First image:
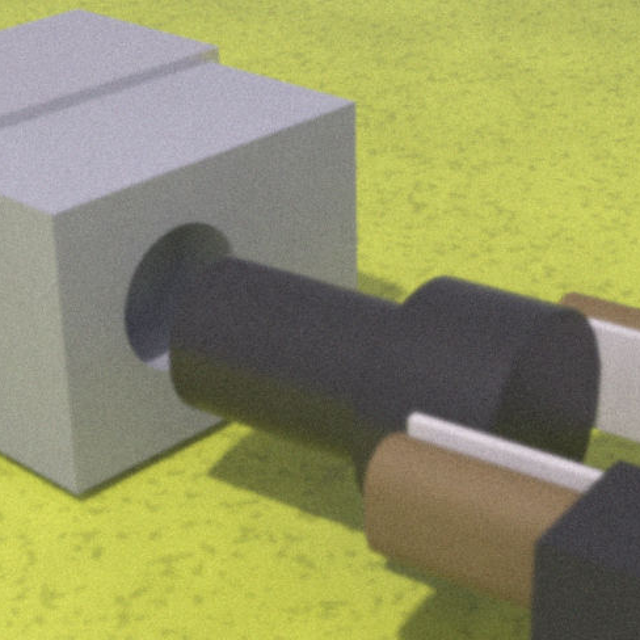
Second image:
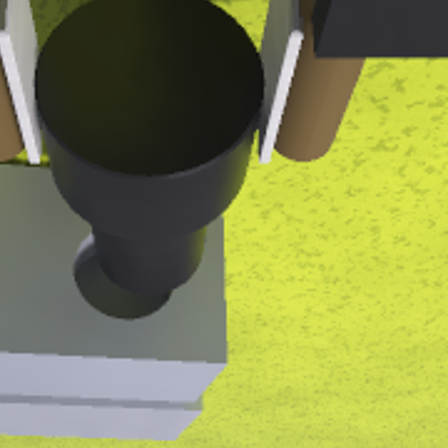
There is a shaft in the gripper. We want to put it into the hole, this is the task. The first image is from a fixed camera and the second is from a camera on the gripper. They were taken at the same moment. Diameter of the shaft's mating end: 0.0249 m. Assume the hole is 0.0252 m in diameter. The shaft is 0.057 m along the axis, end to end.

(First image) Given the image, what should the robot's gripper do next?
Swing the shaft's back end 5 degrees toward the bottom of the picture and 8 degrees nearer to the camera, pivoting on its leading end. Move the shaft 3.2 mm toward the top of the picture and 2.4 mm further from the camera. Then guide it straight in.
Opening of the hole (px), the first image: (182, 296)
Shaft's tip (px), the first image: (218, 333)
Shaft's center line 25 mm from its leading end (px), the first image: (351, 374)
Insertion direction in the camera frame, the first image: [-0.71, -0.27, 0.66]
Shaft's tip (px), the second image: (149, 244)
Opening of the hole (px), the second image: (125, 270)
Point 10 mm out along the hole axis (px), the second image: (131, 252)
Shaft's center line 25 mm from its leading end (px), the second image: (149, 186)
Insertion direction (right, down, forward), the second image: [-0.16, 0.29, 0.94]
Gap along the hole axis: 12.3 mm
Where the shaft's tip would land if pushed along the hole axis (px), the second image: (141, 267)
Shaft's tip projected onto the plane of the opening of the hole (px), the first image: (165, 311)

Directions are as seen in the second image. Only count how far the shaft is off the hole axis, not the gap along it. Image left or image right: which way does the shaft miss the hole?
Image right

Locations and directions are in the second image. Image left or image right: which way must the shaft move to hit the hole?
Image left
